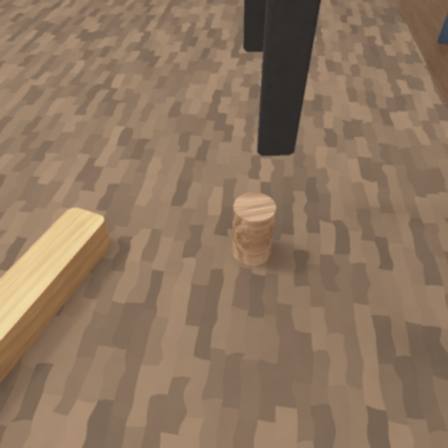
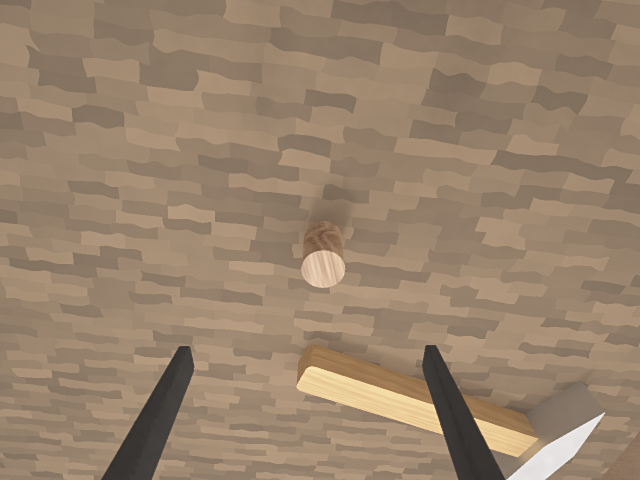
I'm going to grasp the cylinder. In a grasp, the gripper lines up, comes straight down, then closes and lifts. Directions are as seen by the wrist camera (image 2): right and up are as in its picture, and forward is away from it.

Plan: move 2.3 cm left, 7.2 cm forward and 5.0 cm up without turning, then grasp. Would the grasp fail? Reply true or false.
true
